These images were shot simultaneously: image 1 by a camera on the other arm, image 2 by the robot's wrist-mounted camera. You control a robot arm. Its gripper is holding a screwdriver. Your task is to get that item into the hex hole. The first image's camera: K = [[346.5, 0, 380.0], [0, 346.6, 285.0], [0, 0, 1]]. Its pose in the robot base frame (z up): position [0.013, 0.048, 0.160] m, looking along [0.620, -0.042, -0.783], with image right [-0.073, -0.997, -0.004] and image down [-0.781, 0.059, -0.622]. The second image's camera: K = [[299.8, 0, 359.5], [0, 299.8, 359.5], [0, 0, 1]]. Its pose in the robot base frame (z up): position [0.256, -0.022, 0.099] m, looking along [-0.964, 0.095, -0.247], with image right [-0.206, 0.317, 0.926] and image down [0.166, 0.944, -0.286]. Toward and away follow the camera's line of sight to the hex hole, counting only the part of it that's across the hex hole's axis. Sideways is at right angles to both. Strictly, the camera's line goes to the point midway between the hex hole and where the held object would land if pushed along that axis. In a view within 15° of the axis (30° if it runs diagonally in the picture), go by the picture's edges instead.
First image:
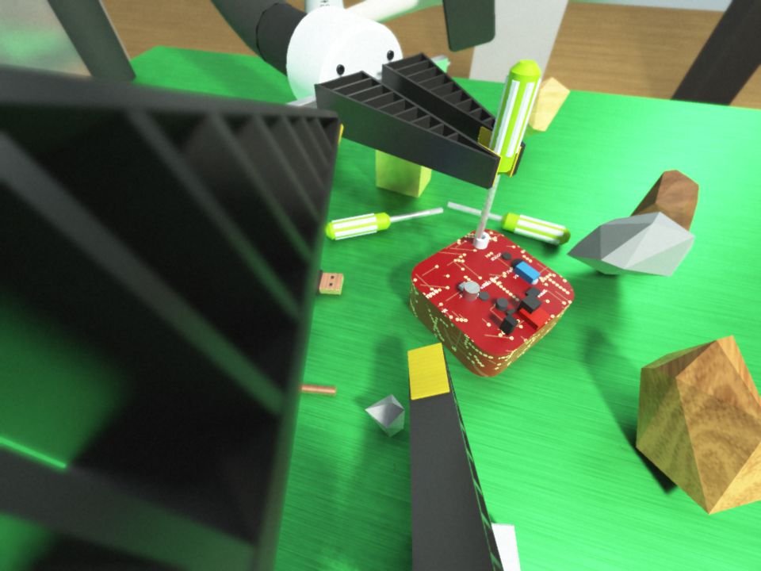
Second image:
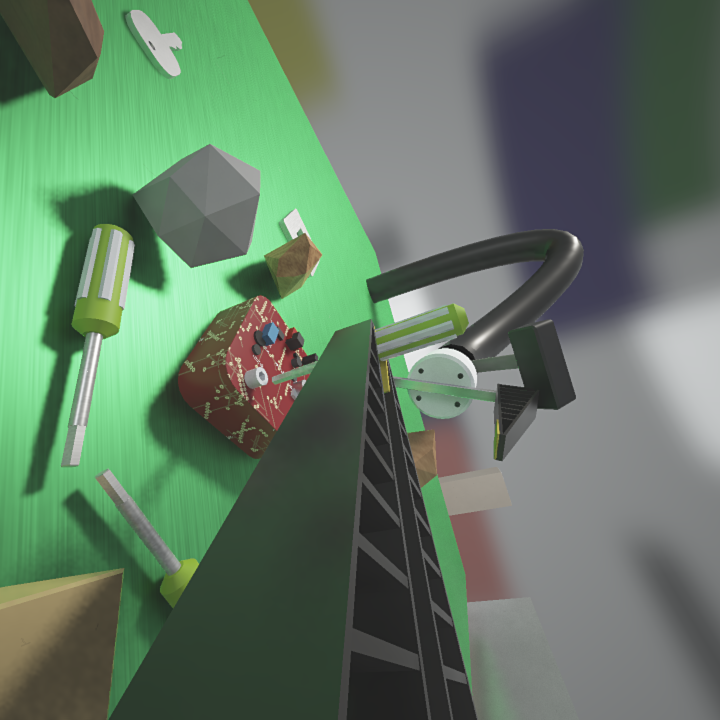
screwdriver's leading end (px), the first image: (478, 236)
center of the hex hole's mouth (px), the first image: (482, 236)
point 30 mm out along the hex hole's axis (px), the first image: (496, 190)
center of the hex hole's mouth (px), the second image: (262, 376)
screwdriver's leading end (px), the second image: (274, 380)
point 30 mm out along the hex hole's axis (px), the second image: (327, 355)
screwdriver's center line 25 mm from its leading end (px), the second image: (325, 363)
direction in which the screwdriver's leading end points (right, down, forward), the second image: [-0.90, 0.29, 0.32]
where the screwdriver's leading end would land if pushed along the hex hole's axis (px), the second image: (268, 382)
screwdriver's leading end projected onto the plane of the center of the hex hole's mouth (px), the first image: (477, 240)
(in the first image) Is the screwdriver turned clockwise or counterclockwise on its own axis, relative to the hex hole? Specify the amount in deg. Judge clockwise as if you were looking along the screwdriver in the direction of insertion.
Can't tell exactly from this view: probably between 20 degrees clockwise and 19 degrees counterclockwise. I'd look again from closer, or from another side.
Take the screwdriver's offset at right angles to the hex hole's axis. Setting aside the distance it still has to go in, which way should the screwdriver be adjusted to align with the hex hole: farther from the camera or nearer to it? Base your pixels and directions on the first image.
Farther
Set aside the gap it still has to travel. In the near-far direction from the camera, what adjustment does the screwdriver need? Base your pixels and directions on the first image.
Move it farther from the camera.
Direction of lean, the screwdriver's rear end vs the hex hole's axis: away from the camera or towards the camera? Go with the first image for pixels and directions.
away
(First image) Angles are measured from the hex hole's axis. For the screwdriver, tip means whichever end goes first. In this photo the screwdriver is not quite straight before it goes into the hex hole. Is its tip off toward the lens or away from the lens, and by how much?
Toward the lens, 4°
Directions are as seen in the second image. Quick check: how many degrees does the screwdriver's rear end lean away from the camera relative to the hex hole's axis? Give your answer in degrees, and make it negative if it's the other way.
-4
